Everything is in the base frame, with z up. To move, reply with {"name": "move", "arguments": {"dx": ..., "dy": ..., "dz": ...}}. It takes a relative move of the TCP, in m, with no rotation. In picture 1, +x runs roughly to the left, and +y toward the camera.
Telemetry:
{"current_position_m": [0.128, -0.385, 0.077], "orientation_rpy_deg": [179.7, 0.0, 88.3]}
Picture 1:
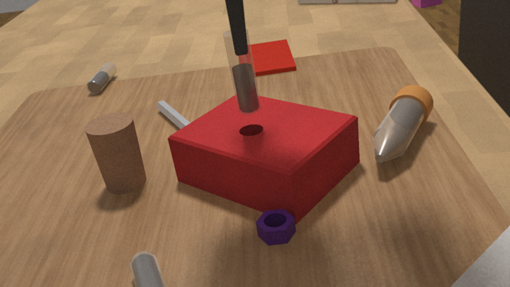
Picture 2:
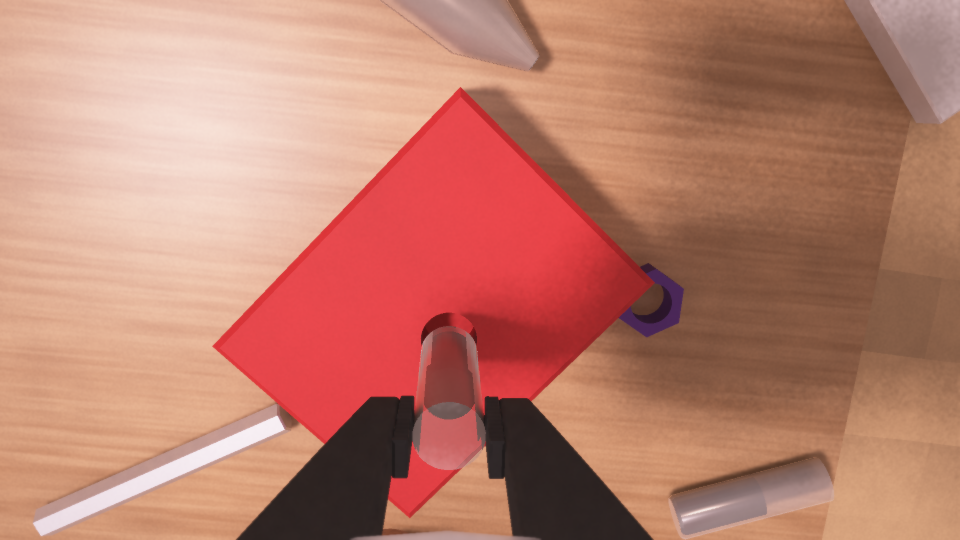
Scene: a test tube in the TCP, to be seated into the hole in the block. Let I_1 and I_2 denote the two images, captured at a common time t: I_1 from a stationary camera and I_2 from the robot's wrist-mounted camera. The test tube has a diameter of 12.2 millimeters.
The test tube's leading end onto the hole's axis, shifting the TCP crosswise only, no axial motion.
{"name": "move", "arguments": {"dx": 0.001, "dy": 0.000, "dz": 0.000}}
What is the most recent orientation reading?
[179.7, 0.0, 88.3]
